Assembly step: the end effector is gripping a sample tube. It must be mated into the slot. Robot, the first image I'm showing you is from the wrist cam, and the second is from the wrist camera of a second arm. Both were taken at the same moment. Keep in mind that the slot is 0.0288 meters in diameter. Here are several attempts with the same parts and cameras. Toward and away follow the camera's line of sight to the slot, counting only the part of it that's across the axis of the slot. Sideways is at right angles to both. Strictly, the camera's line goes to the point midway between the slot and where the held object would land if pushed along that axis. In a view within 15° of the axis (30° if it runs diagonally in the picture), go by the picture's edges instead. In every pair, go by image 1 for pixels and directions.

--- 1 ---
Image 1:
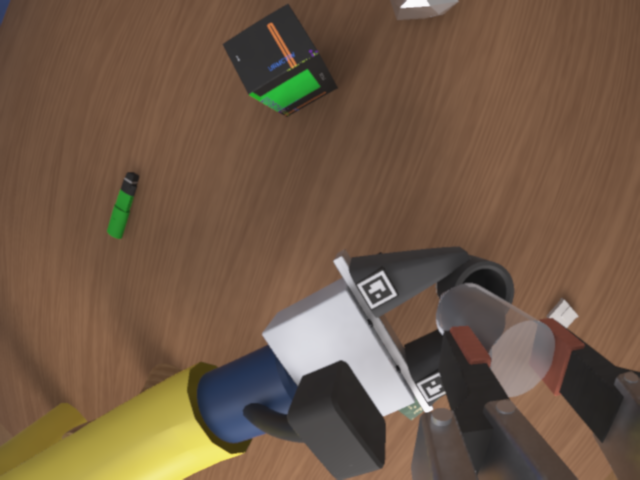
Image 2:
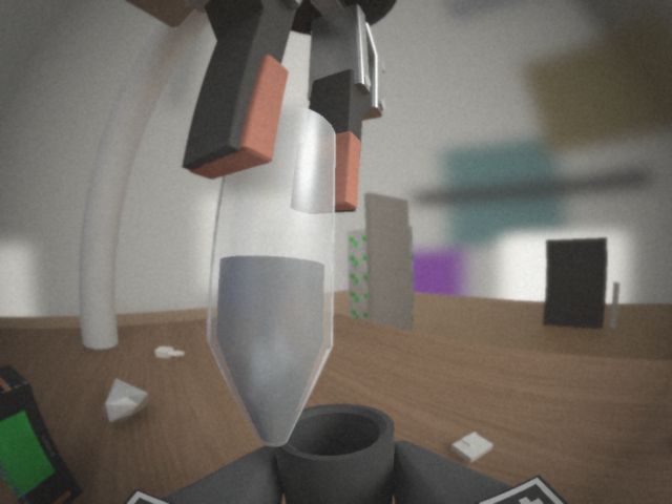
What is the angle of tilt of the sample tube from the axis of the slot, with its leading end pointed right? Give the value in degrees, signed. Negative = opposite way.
-3.6
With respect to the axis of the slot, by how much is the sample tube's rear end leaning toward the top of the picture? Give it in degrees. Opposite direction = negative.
-3.1
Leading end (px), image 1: (446, 298)
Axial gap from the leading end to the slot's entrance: 7.9 mm

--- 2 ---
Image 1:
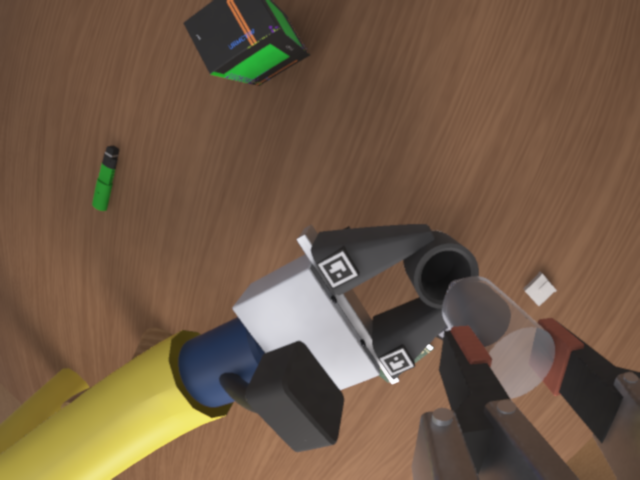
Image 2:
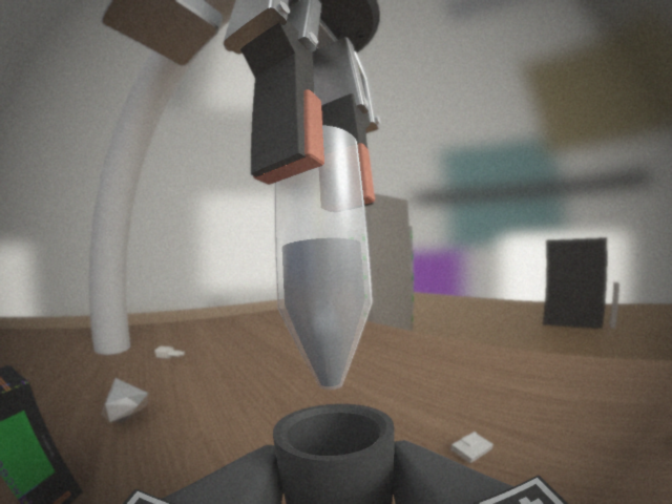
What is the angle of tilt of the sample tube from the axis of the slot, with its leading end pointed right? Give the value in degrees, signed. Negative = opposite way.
+0.1
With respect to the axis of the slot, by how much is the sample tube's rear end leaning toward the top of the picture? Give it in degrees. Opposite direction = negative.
0.0
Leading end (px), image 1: (455, 286)
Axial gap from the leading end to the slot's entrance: 14.5 mm

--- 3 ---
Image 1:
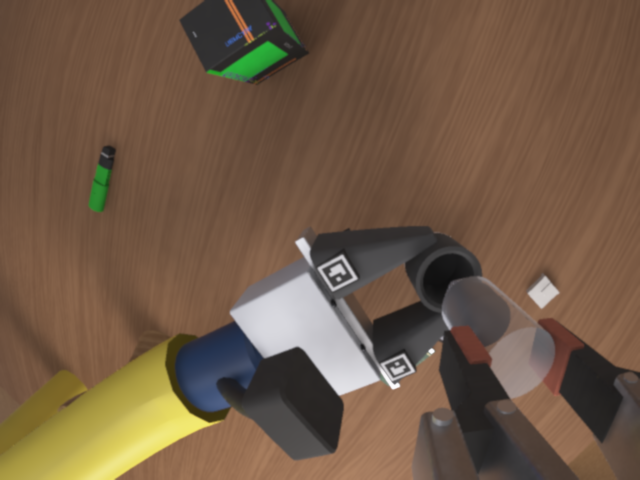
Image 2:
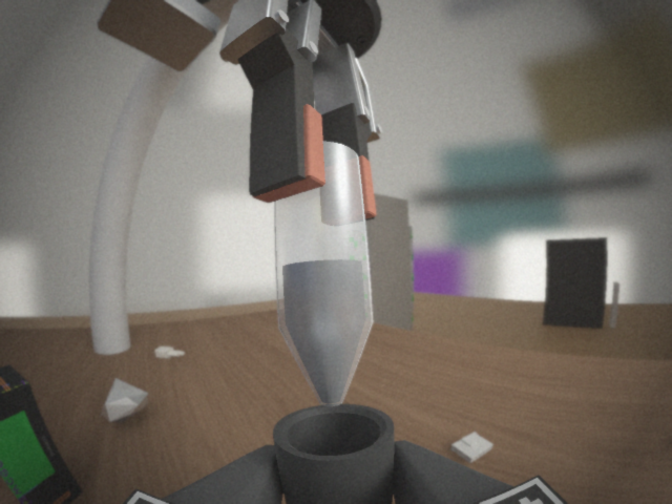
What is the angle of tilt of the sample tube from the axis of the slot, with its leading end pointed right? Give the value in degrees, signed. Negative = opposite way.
0.0
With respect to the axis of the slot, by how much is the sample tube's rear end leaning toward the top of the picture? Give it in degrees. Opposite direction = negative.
0.0
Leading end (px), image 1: (455, 286)
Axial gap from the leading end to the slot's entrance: 9.0 mm

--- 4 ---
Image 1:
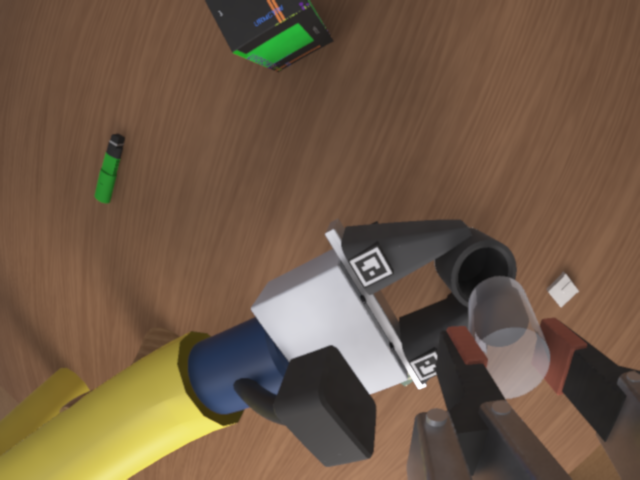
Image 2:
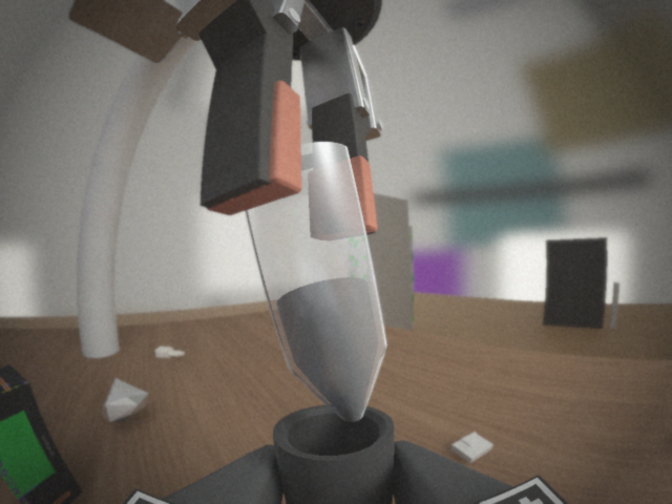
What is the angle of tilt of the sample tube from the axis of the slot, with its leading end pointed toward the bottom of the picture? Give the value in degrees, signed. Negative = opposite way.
-11.5
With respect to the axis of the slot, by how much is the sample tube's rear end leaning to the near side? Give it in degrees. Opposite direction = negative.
+14.7
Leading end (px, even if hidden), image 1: (493, 286)
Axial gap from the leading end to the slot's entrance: 3.4 mm
